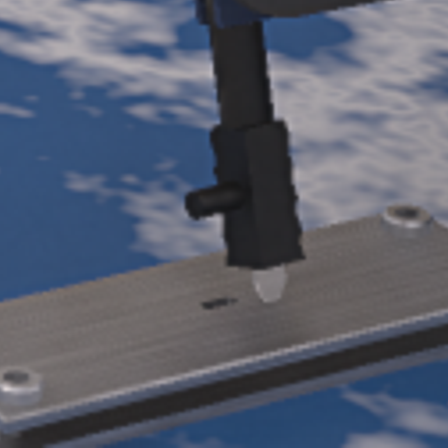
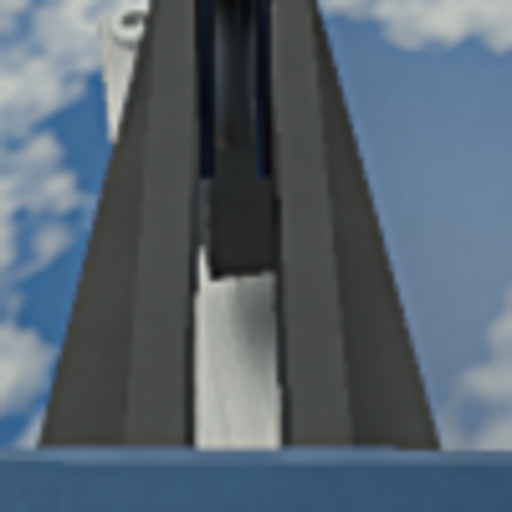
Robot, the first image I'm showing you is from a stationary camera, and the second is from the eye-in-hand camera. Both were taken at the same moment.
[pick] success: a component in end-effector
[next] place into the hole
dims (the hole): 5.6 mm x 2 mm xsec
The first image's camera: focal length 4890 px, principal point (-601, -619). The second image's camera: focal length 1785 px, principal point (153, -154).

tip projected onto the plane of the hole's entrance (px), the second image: (237, 286)
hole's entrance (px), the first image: (219, 302)
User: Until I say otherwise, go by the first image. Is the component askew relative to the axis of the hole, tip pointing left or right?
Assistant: right
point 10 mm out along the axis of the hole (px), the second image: (225, 175)
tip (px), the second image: (236, 284)
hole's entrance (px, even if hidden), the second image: (253, 235)
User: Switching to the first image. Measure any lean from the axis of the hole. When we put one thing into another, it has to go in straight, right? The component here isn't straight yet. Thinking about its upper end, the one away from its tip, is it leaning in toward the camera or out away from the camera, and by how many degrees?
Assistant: Out away from the camera, 12 degrees.
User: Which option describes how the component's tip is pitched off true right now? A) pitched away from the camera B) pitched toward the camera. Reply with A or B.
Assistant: B
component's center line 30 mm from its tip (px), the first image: (241, 71)
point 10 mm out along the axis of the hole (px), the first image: (225, 231)
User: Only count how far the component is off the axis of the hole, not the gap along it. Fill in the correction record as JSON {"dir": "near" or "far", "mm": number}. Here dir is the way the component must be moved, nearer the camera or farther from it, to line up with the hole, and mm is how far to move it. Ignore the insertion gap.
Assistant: {"dir": "near", "mm": 1.9}
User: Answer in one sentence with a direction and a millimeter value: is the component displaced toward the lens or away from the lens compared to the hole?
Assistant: It is displaced 1.9 mm away from the lens.
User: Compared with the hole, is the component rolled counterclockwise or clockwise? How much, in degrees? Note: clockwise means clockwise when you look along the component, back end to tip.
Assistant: Hard to tell from this view: somewhere between 2° clockwise and 29° counterclockwise. I'd look again from closer, or from another side.
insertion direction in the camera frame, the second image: [0.32, 0.76, 0.56]
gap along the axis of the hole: 0.3 mm
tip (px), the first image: (270, 300)
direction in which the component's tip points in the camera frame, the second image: [0.03, 0.84, 0.55]
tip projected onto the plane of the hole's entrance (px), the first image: (270, 302)
